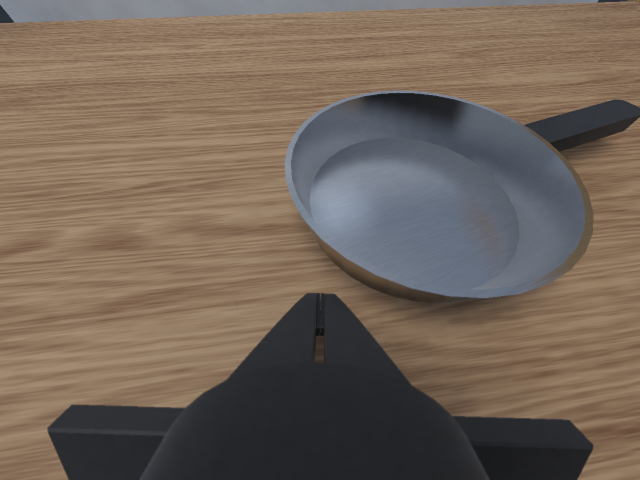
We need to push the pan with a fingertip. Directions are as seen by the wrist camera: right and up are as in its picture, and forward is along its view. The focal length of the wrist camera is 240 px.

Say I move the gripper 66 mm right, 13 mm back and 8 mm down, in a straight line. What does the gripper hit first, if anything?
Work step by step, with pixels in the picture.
Path of the gripper's tip: (320, 296) to (463, 320)
Height above the table: 8 mm to 15 mm
Nothing is in the way.
Answer: Nothing
